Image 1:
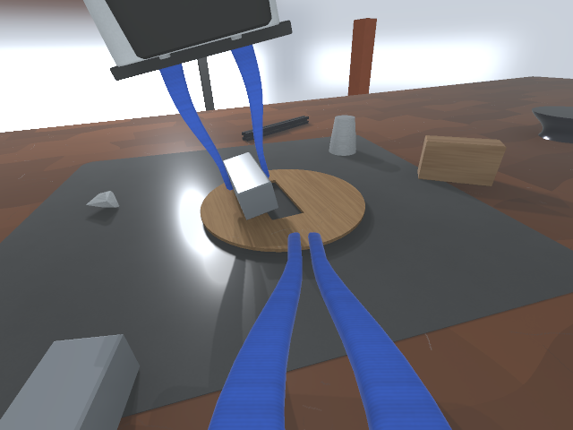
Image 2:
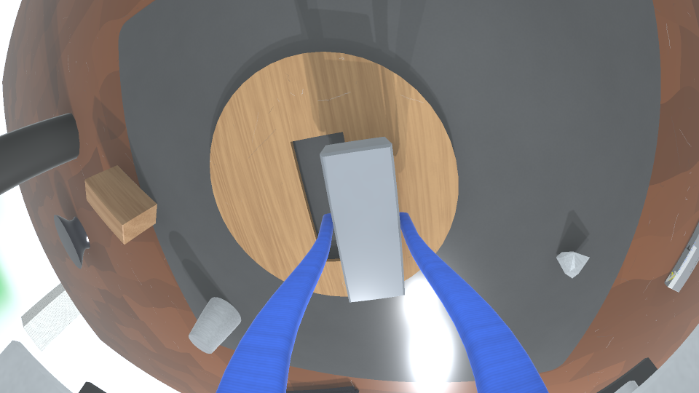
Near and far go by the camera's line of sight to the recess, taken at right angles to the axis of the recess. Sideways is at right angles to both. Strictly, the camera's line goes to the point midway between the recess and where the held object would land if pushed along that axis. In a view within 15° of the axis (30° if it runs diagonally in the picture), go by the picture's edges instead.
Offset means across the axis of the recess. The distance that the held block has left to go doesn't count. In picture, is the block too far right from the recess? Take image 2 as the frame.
Yes
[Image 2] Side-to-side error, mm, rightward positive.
14.2 mm
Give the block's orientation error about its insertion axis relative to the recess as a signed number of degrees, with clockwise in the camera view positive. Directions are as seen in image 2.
2.1°
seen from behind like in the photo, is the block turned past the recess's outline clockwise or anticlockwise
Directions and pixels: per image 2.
clockwise
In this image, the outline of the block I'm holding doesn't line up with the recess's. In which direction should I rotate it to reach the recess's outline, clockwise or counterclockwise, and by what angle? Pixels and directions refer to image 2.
Counterclockwise, 2.1°.
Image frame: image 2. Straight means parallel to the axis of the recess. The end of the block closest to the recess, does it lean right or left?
It leans left.
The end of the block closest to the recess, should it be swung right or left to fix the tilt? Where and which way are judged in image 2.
It should be swung right.
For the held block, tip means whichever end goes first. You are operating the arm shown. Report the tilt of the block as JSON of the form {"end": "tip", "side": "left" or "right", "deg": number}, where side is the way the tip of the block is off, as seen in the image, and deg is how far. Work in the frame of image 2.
{"end": "tip", "side": "left", "deg": 8.8}
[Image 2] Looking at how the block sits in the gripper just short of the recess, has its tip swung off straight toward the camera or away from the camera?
Its tip has swung 7.5° away from the camera.
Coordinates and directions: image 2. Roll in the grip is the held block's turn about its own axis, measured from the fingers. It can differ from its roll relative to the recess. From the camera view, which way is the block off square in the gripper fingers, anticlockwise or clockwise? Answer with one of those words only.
anticlockwise
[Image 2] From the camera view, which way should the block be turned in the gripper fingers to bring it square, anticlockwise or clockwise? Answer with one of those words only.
clockwise
